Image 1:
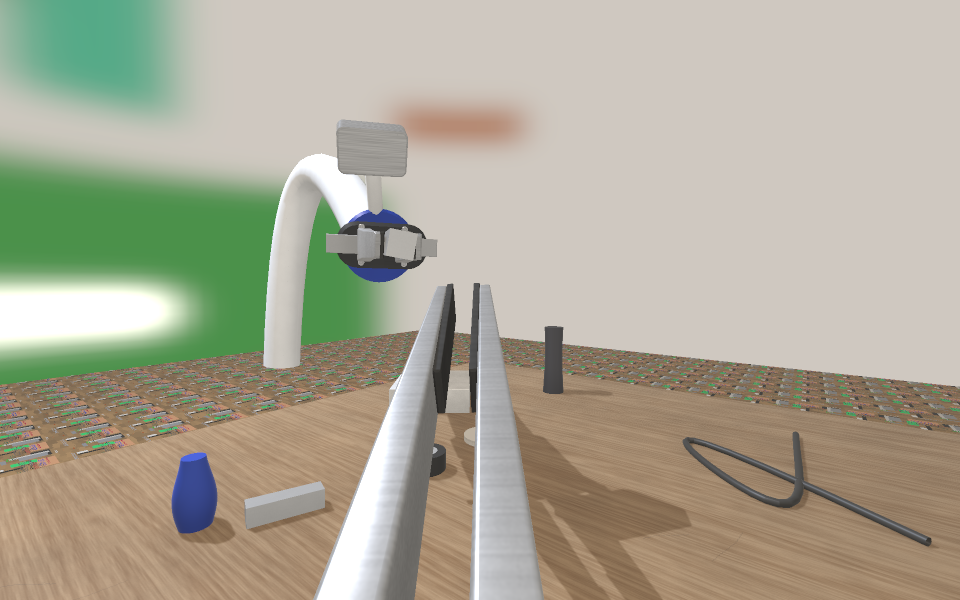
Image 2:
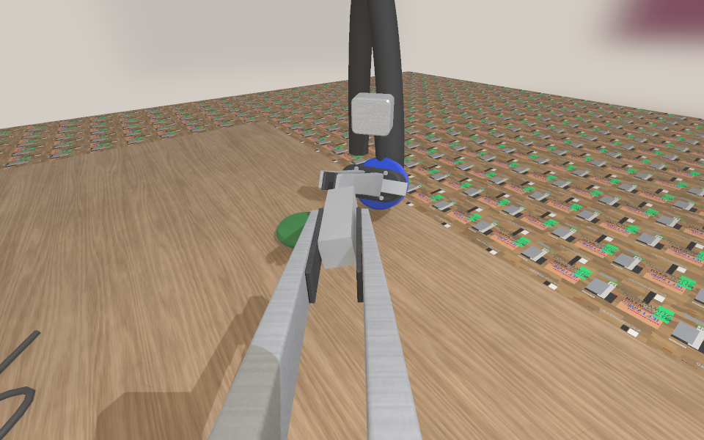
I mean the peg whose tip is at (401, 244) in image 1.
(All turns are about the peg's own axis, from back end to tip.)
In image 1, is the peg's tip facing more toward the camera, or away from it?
toward
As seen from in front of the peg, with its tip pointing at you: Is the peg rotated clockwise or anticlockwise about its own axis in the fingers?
clockwise
